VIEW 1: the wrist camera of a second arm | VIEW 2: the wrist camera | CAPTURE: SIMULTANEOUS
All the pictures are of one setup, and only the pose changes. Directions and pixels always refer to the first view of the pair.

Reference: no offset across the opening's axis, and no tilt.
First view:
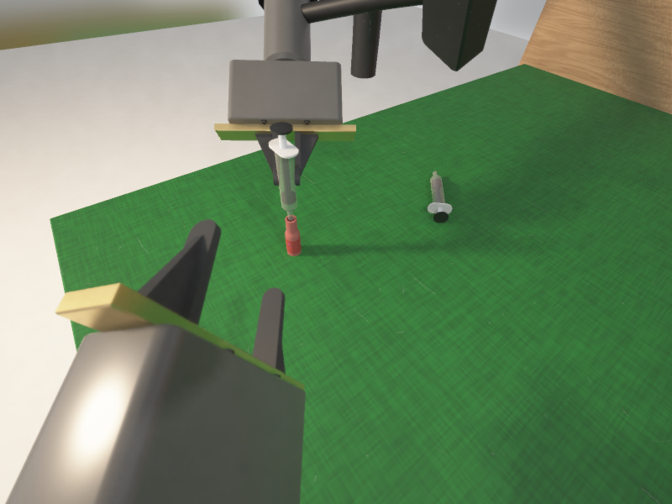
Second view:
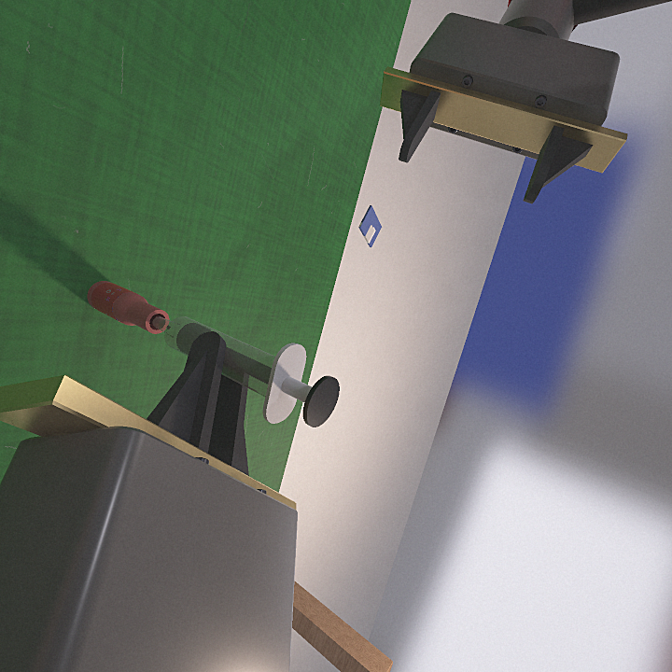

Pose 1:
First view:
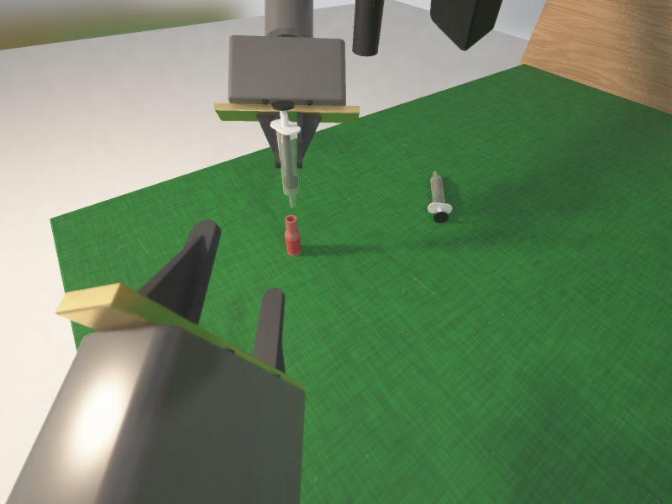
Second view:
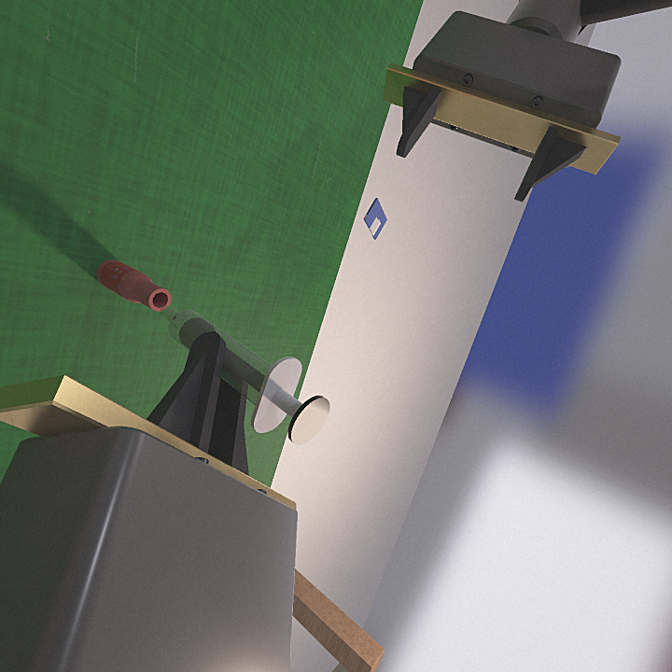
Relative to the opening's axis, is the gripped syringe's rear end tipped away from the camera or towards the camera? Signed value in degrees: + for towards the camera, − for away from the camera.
-5

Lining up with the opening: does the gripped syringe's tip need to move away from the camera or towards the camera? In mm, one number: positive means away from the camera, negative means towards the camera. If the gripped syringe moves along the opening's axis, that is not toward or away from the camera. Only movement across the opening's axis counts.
-3.2

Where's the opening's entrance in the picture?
(290, 218)

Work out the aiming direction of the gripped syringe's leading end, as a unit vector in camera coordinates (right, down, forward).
[-0.02, 0.72, 0.70]

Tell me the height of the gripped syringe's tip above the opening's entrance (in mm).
11.7 mm

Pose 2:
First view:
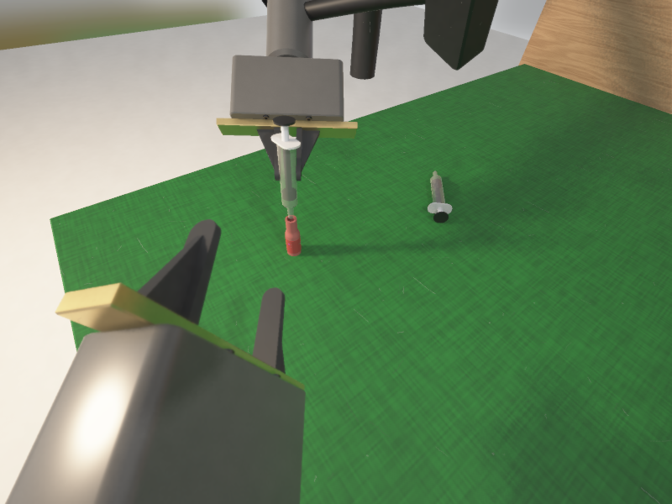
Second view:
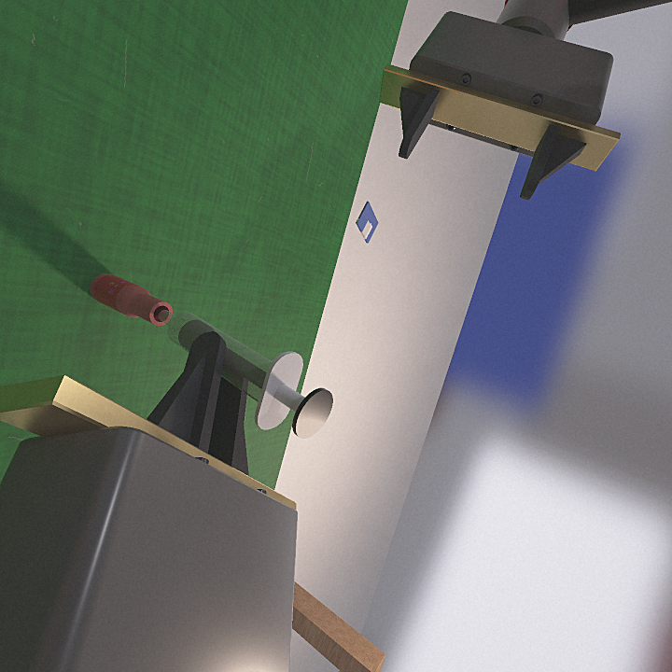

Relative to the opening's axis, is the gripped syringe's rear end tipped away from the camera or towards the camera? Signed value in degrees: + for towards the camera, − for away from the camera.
-6

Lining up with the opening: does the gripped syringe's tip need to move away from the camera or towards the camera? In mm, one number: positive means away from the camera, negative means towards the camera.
-0.1

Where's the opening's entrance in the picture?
(290, 218)

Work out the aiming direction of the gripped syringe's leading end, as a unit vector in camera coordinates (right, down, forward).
[-0.04, 0.72, 0.69]

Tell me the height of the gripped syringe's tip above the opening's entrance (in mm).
1.8 mm
